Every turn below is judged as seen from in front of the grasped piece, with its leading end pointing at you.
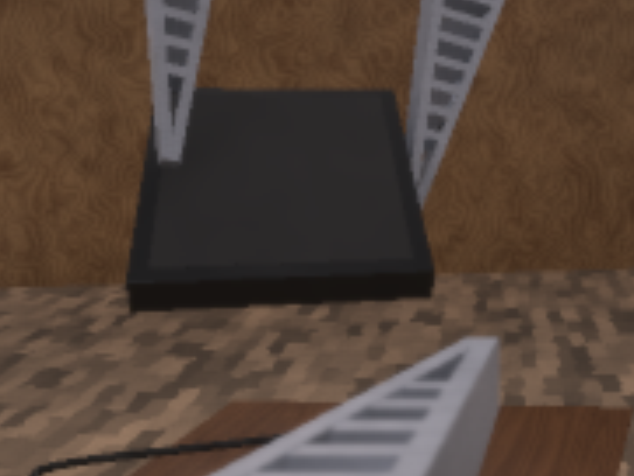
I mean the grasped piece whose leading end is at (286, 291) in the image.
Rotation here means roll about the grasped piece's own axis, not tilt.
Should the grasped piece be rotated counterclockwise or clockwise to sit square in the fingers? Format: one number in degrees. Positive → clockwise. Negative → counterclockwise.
16
